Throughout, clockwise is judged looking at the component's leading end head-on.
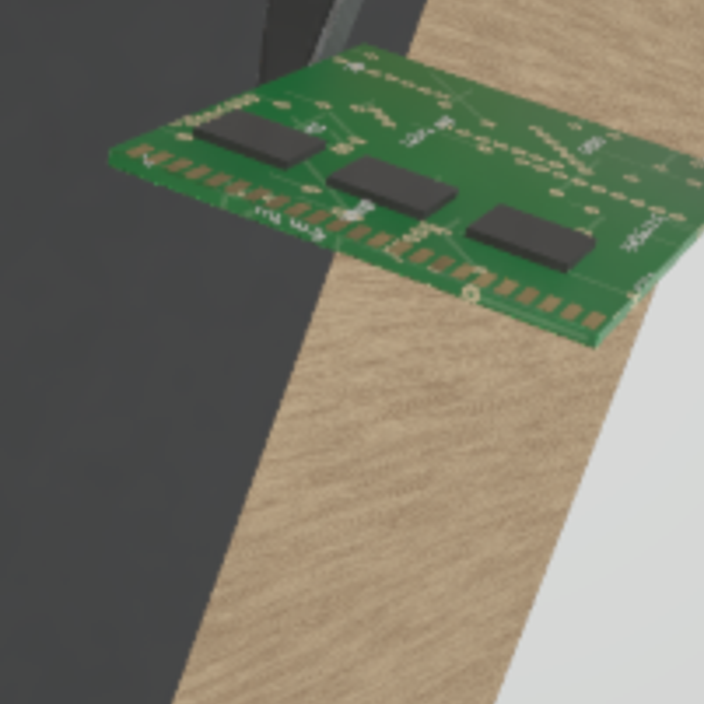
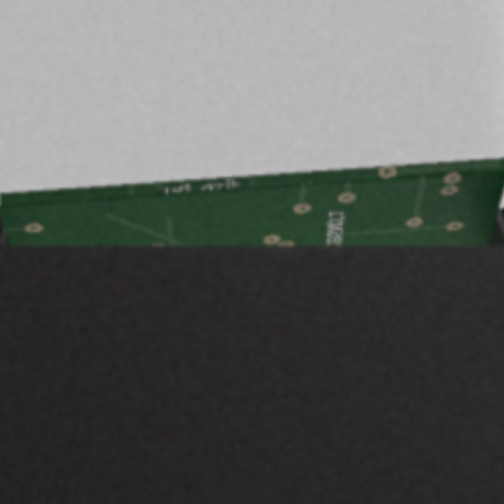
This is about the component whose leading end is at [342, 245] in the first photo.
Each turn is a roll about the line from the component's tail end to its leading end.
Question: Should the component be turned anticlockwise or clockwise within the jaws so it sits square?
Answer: anticlockwise

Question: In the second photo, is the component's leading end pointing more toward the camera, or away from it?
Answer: away

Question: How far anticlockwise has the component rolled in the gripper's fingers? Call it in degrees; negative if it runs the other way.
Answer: -5
